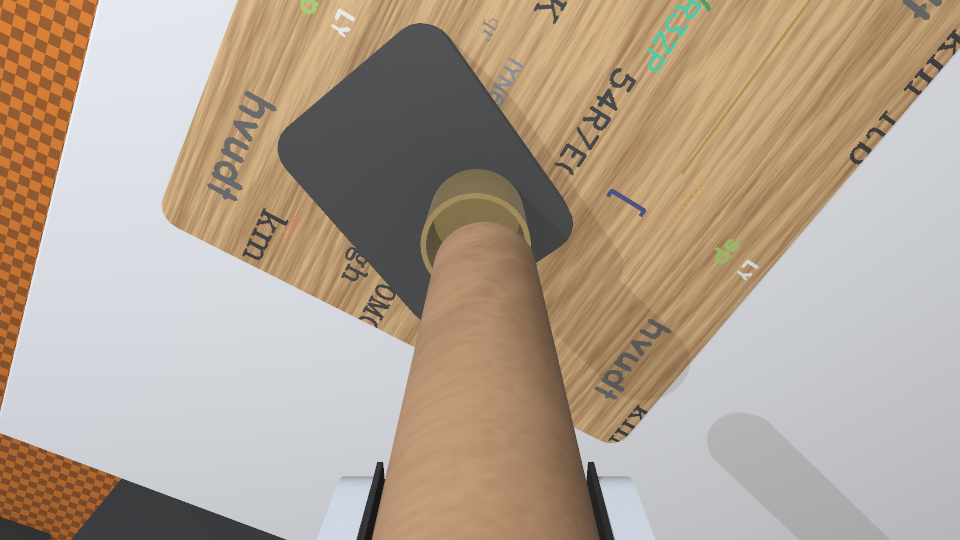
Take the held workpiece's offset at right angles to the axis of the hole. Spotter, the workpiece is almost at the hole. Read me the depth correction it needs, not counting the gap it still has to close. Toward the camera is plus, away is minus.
-3 mm
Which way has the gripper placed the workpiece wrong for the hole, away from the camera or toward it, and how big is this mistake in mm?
Toward the camera, 3 mm.
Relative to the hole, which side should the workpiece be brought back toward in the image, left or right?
Left
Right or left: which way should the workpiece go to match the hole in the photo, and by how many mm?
Left, 3 mm
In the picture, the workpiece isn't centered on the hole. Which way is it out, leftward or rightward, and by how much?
Rightward, 3 mm
